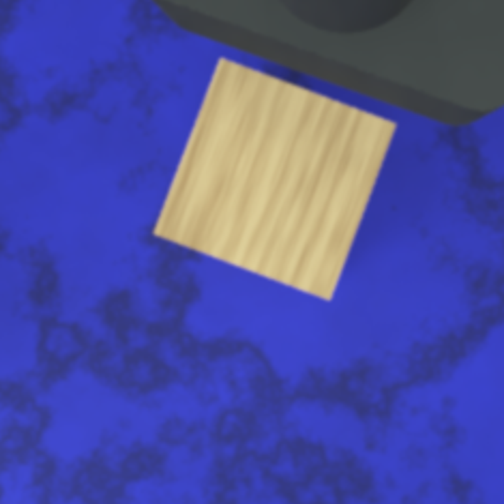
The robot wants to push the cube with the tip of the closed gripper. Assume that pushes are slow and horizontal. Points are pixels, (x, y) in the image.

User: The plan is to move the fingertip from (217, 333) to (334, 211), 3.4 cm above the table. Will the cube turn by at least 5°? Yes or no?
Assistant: Yes
